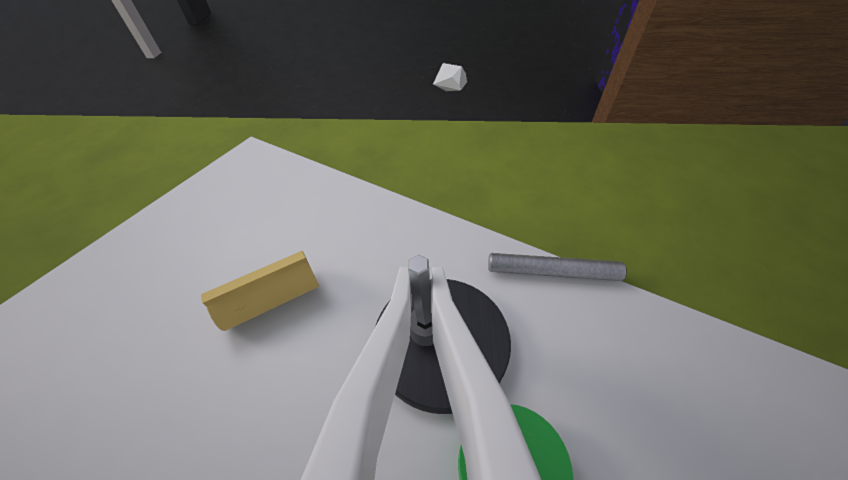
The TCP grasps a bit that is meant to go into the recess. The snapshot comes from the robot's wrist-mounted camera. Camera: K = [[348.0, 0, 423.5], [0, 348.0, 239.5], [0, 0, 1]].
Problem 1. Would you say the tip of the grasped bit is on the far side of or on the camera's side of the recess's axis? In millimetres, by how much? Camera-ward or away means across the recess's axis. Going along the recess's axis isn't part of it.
0.0 mm
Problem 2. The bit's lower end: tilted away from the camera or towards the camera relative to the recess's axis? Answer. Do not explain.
away
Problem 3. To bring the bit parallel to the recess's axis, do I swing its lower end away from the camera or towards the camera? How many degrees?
2° towards
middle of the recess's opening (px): (425, 320)
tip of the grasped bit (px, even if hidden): (425, 316)
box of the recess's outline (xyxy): [416, 312, 433, 329]
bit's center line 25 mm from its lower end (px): (422, 294)
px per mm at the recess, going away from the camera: 1.7
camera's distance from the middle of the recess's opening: 19.3 cm
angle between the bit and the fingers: 59°
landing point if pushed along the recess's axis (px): (425, 320)
